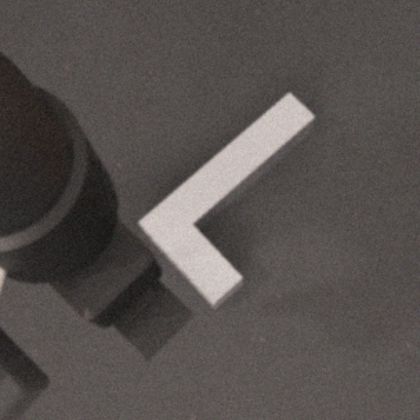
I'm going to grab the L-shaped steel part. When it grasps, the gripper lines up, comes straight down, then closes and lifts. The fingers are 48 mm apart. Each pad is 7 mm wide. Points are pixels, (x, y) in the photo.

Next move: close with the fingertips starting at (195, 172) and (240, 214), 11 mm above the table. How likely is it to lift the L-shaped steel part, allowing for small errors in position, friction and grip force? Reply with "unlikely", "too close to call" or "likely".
likely
